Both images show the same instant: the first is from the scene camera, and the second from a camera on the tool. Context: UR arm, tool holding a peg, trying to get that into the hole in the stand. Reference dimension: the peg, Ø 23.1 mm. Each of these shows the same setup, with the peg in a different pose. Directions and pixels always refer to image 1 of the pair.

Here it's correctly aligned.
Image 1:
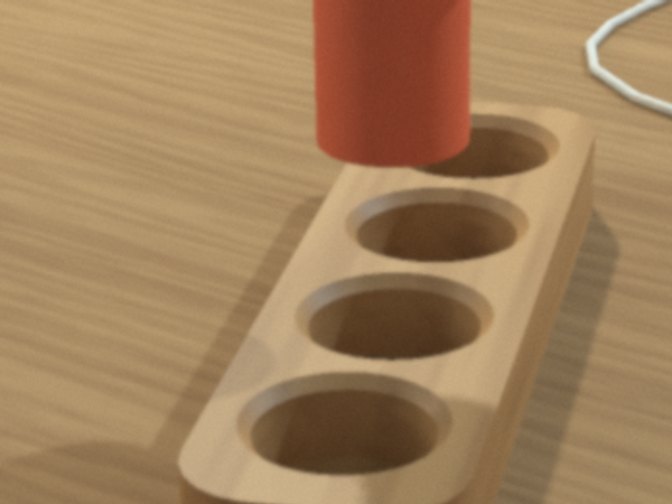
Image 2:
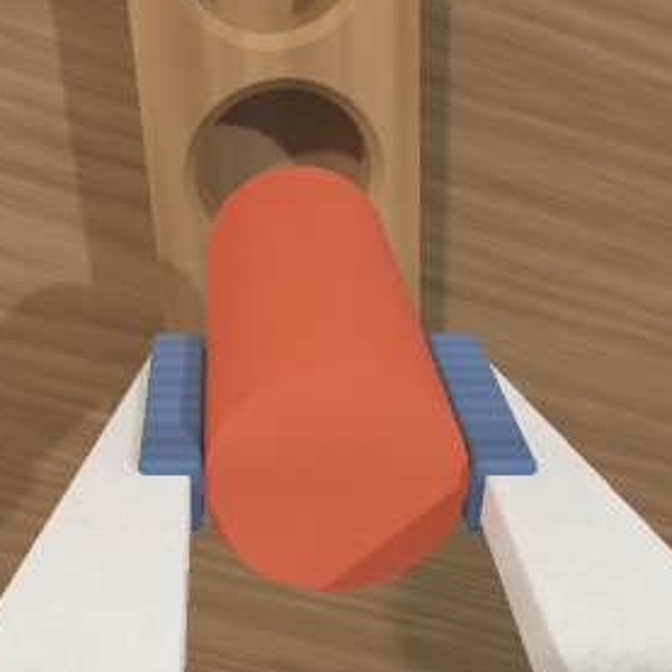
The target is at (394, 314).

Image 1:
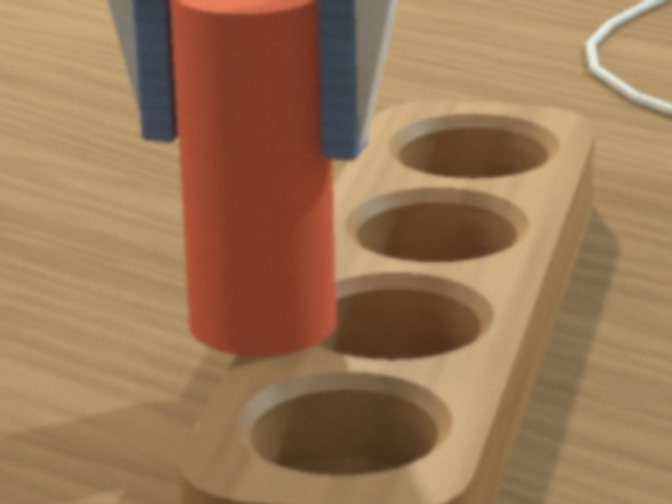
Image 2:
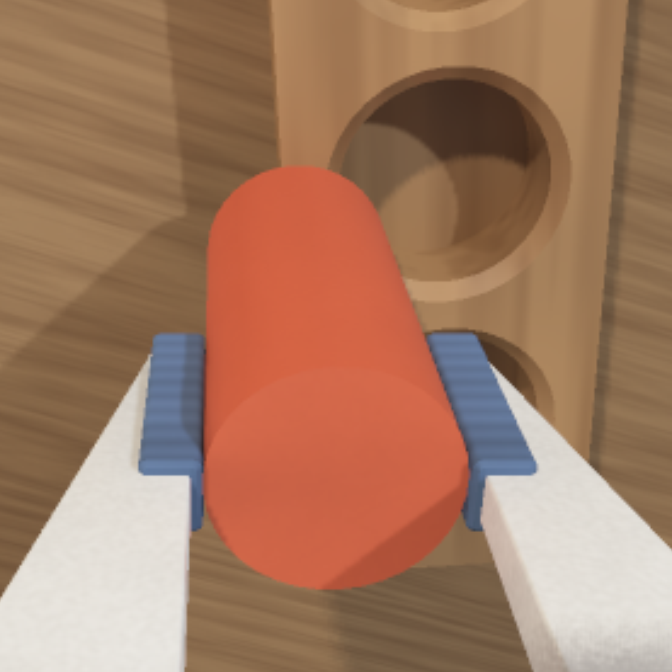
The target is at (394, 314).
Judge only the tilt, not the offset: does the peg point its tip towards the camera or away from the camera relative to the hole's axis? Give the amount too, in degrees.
0.0°
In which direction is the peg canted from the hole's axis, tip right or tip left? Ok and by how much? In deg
0.0°
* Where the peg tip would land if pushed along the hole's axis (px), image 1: (262, 323)
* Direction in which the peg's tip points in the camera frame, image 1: [0.04, 0.87, 0.49]

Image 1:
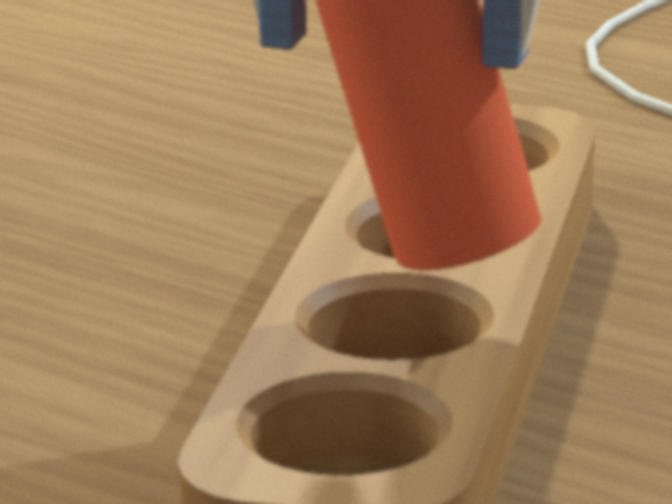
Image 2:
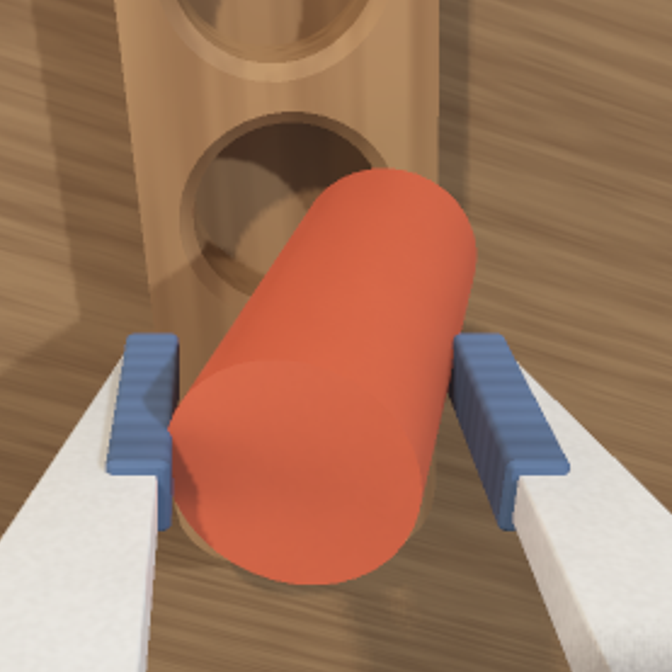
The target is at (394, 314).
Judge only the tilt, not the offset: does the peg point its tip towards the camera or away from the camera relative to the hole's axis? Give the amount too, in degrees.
Towards, 4.6°
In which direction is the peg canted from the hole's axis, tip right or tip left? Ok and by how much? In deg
Right, 15.9°
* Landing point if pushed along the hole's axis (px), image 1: (467, 321)
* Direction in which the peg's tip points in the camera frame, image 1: [0.30, 0.87, 0.38]

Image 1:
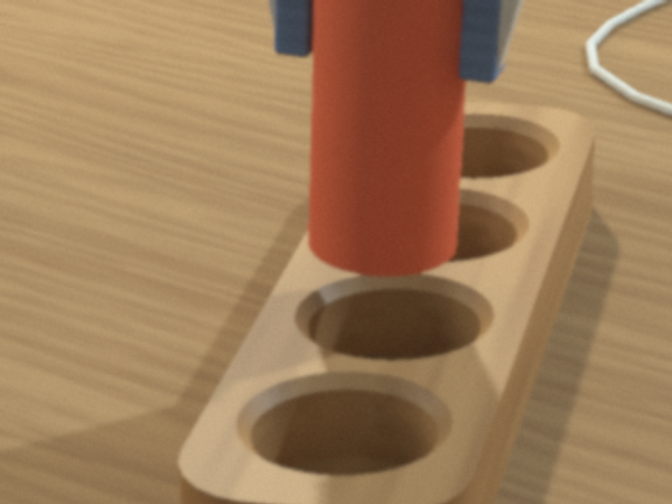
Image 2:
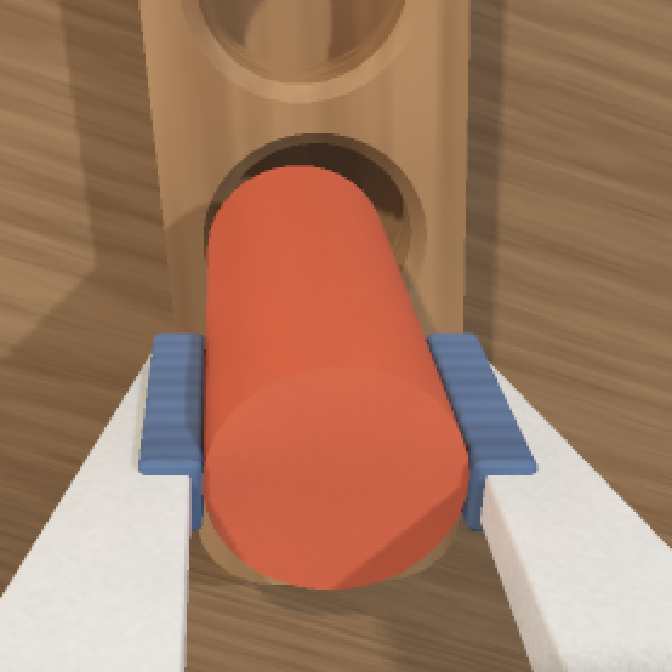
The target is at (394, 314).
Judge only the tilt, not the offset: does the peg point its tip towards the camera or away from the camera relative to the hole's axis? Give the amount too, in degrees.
Away, 1.1°
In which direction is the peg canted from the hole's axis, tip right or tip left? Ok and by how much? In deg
Left, 2.8°
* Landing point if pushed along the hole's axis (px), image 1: (382, 305)
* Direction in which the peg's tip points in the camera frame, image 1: [-0.01, 0.86, 0.51]
